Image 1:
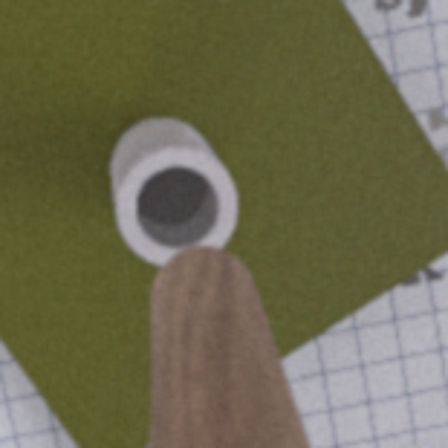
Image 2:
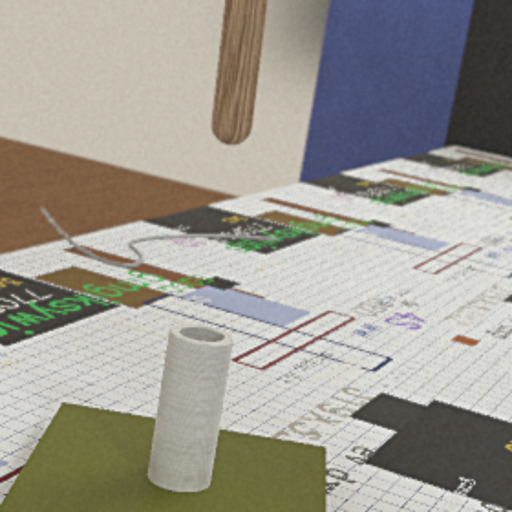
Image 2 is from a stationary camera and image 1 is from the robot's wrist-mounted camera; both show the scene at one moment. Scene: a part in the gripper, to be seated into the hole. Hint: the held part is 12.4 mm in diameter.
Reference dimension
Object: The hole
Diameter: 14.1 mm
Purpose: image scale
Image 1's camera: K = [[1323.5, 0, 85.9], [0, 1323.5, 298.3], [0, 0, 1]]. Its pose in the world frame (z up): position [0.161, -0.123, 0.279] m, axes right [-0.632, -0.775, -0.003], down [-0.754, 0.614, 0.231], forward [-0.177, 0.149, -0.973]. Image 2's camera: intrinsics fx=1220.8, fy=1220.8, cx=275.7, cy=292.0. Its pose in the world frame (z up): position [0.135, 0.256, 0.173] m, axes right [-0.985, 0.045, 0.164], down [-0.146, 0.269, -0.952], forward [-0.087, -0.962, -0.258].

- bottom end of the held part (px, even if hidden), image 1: x=201, y=286
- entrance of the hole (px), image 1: x=176, y=207
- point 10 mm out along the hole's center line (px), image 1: x=180, y=218
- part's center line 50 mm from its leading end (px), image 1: x=221, y=406
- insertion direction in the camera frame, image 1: [0.00, -0.23, 0.97]
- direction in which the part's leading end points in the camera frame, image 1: [0.05, -0.22, 0.97]
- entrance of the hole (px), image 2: x=201, y=333
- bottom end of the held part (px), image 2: x=229, y=144
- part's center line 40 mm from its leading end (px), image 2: x=245, y=9
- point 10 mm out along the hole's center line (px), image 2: x=206, y=303
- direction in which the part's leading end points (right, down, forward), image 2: [-0.13, 0.95, 0.29]
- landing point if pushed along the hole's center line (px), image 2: x=199, y=333
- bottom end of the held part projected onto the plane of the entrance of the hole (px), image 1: x=172, y=206

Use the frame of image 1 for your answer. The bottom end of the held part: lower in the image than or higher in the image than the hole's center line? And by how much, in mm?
higher, 0.2 mm
